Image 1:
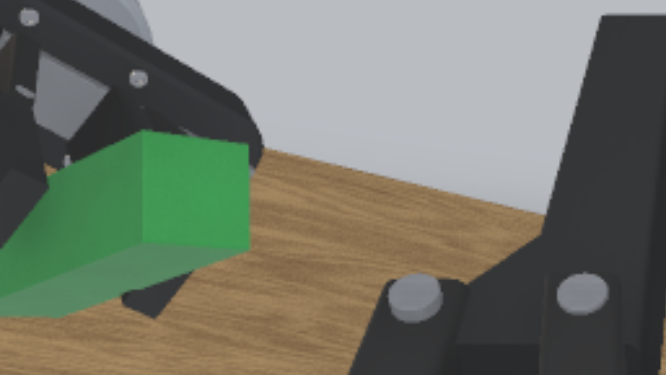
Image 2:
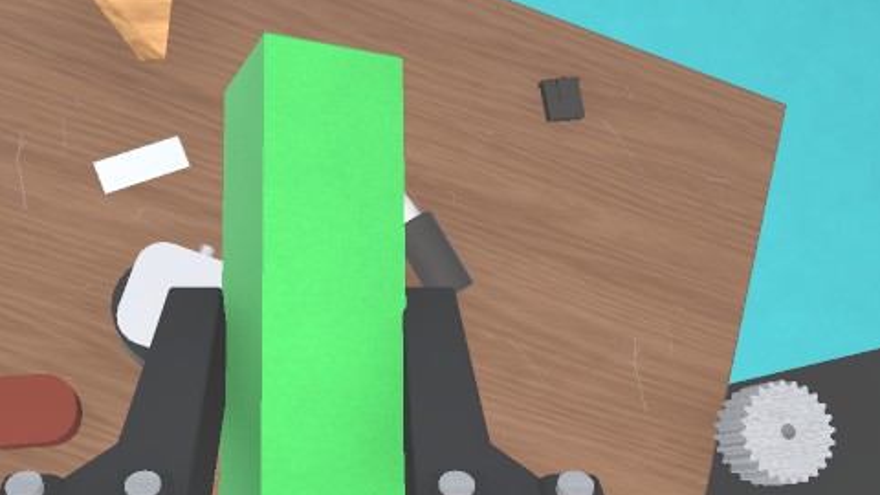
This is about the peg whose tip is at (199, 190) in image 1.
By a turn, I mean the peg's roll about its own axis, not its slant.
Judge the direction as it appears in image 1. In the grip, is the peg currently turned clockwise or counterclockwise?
counterclockwise

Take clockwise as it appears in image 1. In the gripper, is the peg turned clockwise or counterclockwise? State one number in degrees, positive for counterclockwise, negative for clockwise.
22

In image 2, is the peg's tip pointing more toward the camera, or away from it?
away
